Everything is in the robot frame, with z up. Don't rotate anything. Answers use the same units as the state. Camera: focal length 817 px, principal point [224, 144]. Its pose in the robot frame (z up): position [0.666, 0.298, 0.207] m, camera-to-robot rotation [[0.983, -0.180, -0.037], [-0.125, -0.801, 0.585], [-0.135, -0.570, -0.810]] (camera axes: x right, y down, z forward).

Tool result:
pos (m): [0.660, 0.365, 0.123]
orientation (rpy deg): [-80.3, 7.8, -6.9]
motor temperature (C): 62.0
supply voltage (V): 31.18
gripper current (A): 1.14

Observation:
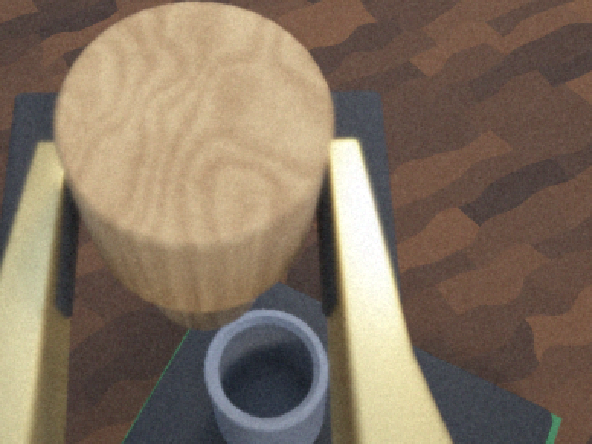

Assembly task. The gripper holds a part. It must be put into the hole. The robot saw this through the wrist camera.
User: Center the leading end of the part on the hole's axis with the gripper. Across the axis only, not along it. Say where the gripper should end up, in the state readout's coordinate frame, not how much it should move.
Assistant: [0.668, 0.360, 0.122]
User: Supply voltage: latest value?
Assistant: 31.18 V
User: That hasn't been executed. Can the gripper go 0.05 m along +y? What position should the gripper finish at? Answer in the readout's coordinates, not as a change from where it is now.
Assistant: [0.660, 0.415, 0.123]
